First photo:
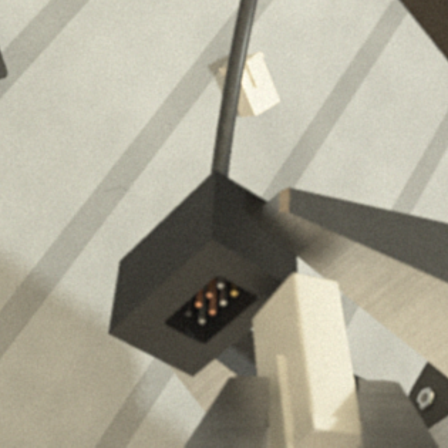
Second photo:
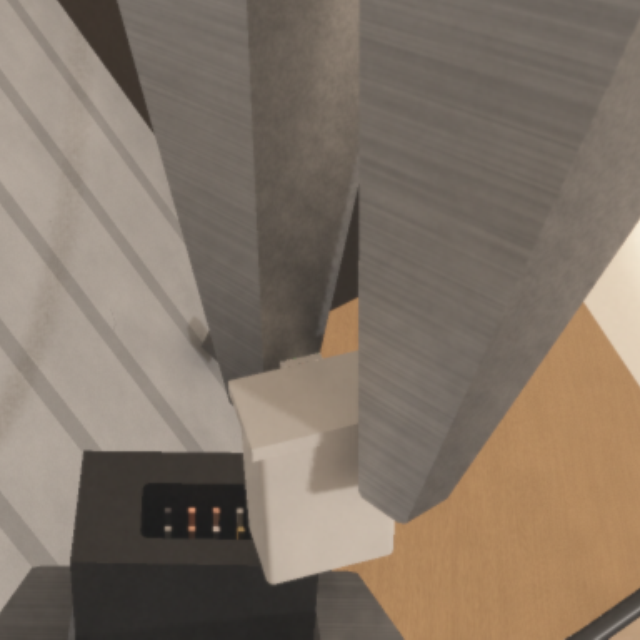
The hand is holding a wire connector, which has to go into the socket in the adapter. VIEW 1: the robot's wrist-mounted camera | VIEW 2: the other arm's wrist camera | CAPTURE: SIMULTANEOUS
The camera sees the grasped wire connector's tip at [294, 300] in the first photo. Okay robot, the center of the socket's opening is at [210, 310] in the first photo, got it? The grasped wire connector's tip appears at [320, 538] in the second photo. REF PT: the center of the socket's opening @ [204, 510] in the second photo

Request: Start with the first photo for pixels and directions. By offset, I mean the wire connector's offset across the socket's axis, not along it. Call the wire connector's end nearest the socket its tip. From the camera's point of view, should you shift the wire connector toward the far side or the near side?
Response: The far side

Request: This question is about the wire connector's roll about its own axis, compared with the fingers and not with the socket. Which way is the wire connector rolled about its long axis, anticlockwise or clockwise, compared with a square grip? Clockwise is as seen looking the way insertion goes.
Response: Clockwise

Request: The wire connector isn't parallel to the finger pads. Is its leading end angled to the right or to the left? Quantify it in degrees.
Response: Left, 8°

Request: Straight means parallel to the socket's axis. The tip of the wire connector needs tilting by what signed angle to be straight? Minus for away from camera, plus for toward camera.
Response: -10°

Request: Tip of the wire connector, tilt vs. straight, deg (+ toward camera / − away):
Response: 10°

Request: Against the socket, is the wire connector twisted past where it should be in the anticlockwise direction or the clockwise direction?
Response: anticlockwise

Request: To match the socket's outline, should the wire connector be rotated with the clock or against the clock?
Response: with

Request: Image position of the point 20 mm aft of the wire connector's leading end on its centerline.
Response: [309, 420]

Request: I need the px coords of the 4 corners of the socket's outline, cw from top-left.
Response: [161, 323], [218, 273], [260, 297], [203, 345]

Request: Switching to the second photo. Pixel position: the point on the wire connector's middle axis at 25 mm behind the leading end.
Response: [317, 398]

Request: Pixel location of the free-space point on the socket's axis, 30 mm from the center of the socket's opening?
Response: [205, 312]

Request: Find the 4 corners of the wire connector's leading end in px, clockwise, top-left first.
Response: [247, 523], [368, 492], [395, 554], [268, 587]

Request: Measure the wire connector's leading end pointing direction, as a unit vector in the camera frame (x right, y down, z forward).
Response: [0.11, 0.79, 0.61]

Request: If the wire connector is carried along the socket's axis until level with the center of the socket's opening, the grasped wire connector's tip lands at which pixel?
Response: [318, 557]

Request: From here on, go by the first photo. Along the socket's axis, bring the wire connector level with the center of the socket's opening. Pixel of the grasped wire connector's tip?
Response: [293, 286]

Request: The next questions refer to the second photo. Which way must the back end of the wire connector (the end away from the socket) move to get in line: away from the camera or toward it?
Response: Away from the camera
